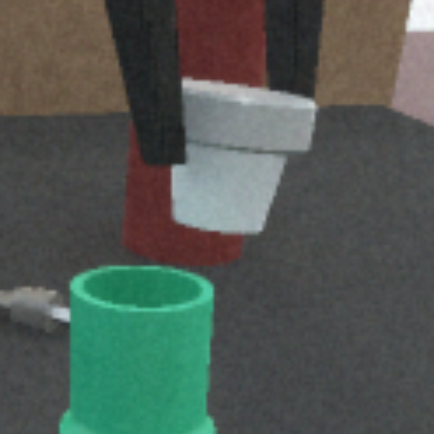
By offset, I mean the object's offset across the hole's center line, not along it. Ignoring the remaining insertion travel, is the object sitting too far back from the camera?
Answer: Yes.

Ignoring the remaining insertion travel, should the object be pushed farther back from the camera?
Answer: No.

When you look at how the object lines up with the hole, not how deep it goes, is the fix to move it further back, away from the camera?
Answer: No

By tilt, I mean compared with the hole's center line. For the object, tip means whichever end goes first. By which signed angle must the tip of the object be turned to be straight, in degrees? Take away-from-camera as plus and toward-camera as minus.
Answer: +6°

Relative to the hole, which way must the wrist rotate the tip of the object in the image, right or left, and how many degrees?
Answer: Right, 5 degrees

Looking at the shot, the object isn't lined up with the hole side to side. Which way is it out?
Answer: Right

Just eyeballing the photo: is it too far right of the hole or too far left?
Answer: It's too far right.
